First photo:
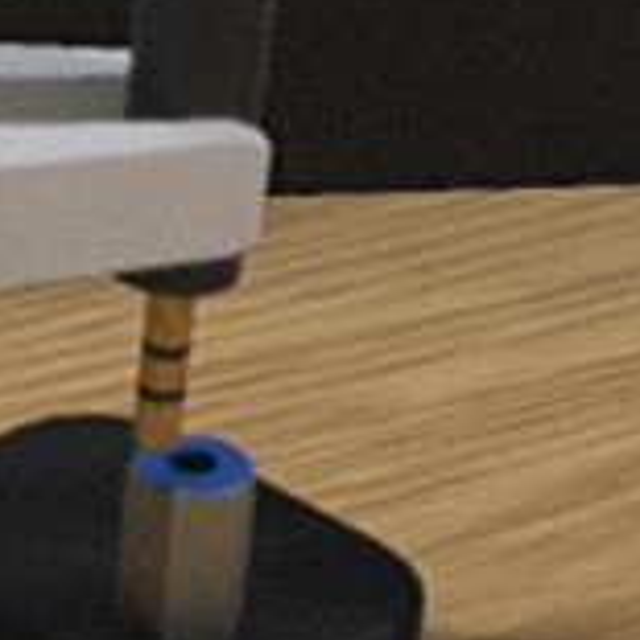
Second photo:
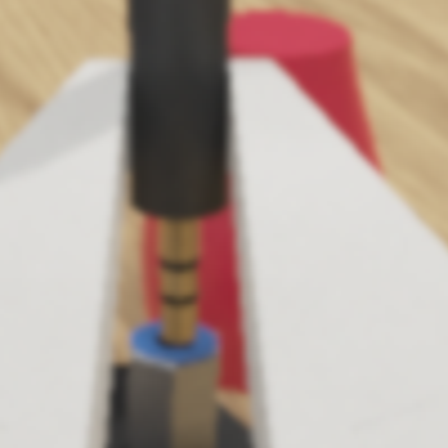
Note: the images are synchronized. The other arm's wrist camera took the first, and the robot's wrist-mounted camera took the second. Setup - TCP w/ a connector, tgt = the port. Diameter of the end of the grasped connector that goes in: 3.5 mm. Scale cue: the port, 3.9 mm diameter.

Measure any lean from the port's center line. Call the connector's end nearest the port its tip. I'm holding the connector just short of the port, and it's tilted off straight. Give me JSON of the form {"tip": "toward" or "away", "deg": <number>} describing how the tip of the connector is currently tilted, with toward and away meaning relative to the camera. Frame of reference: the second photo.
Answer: {"tip": "toward", "deg": 2}

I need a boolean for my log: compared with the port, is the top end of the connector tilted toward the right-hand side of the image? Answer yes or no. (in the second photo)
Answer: no

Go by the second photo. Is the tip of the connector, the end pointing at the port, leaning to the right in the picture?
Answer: Yes

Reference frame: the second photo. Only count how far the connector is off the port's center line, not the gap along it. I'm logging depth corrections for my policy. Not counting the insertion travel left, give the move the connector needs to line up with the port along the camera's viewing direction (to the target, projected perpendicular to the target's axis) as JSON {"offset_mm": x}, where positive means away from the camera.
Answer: {"offset_mm": 3.1}
